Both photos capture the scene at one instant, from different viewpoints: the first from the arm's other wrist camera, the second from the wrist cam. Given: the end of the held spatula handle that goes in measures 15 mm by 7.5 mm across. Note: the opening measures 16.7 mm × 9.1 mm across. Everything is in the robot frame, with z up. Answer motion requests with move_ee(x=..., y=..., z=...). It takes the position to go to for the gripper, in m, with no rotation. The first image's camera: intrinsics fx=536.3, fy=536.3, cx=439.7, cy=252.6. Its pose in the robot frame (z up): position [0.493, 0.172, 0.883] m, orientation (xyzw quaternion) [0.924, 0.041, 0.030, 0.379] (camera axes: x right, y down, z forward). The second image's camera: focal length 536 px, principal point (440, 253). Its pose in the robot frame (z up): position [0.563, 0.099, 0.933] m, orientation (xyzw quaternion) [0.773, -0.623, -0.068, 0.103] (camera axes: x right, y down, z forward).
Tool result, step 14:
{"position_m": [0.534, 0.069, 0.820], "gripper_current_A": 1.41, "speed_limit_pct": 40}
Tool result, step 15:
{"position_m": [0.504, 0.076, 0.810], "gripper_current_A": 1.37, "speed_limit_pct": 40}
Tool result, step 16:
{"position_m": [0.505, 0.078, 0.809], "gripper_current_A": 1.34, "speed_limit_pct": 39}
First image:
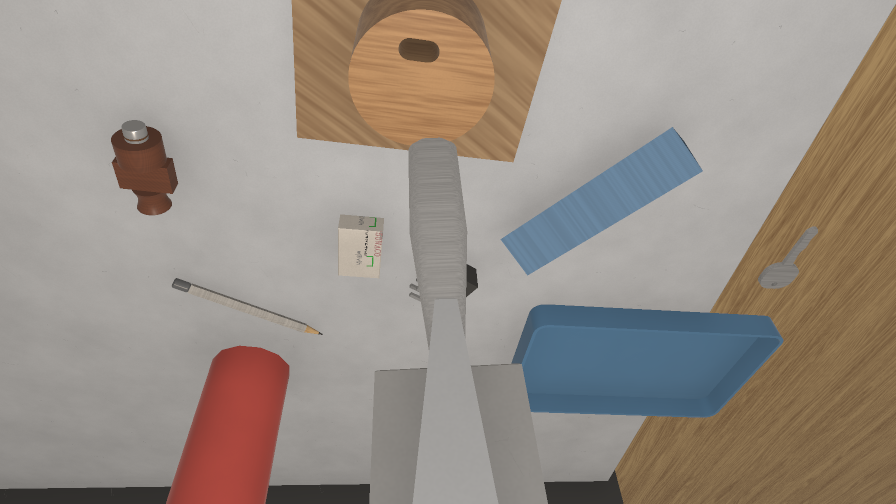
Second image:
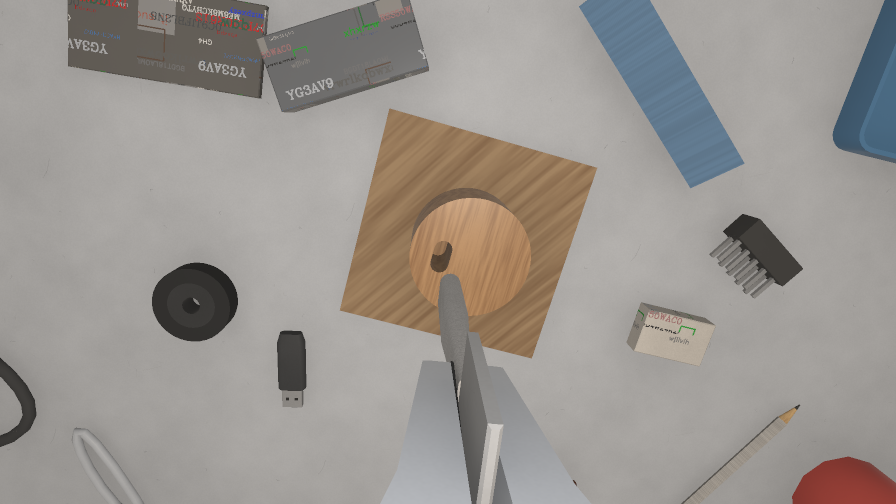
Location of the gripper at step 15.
[0.504, 0.076, 0.810]
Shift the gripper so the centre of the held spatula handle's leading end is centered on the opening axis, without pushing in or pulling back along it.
move_ee(x=0.501, y=0.078, z=0.809)
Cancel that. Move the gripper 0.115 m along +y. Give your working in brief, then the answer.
Now at [0.505, 0.078, 0.809]
Move by [0.000, 0.115, 0.000]
x: 0.505 + 0.000 = 0.505
y: 0.078 + 0.115 = 0.193
z: 0.809 + 0.000 = 0.809
Final answer: move_ee(x=0.505, y=0.193, z=0.809)
